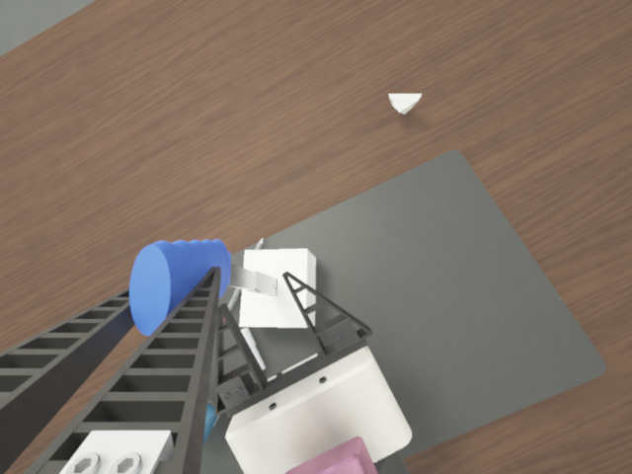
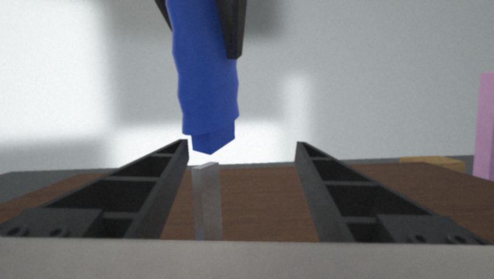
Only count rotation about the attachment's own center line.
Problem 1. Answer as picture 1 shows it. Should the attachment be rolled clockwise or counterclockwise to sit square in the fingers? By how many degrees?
2.2° counterclockwise
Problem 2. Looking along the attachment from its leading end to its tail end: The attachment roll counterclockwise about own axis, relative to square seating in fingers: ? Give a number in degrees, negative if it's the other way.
2.2
